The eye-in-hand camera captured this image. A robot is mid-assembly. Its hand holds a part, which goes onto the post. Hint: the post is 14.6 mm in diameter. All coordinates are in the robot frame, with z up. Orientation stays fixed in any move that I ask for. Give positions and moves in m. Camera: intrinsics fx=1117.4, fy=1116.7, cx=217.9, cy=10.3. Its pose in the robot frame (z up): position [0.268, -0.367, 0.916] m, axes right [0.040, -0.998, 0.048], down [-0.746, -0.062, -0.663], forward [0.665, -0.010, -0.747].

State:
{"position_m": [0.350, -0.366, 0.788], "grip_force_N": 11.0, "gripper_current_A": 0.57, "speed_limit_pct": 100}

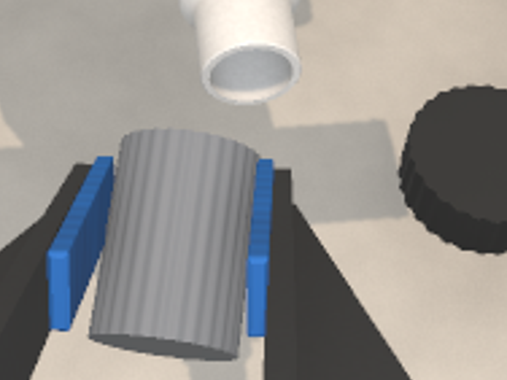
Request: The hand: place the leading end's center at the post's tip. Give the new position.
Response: [0.363, -0.374, 0.788]
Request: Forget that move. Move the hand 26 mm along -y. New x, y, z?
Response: [0.350, -0.392, 0.788]
